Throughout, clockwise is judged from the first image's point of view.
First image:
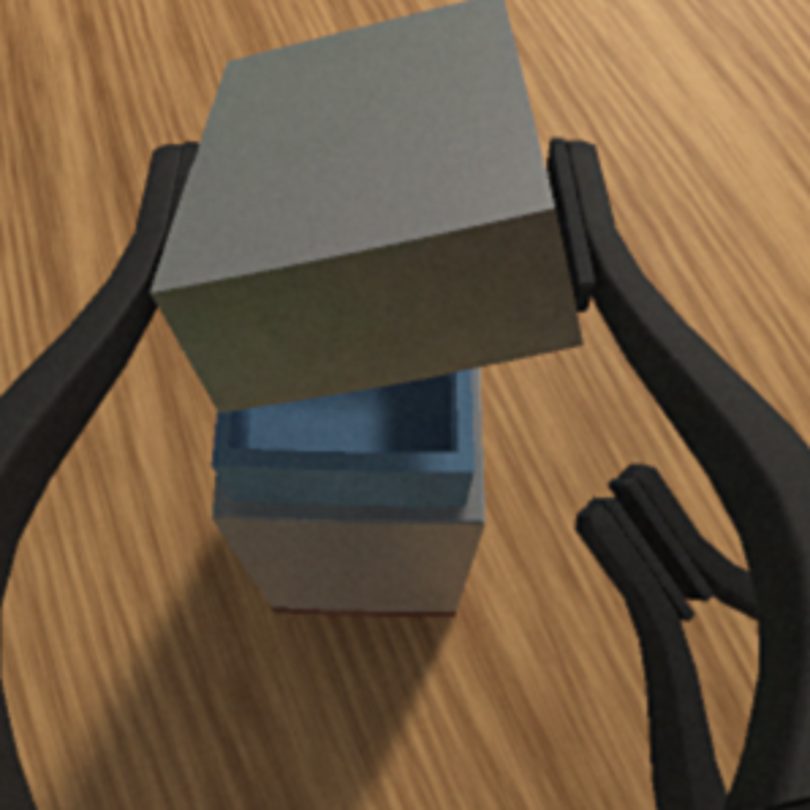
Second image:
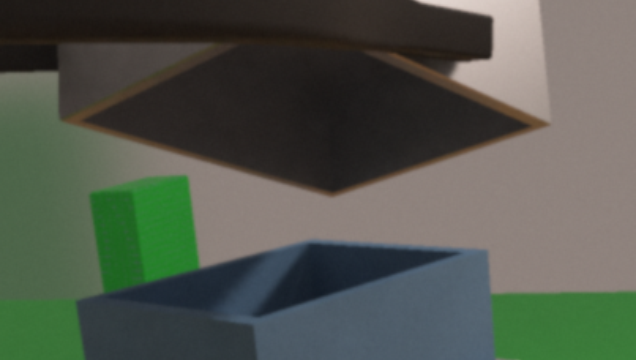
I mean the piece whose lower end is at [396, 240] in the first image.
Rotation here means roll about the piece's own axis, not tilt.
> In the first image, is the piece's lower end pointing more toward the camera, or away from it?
away

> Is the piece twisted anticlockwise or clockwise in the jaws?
clockwise
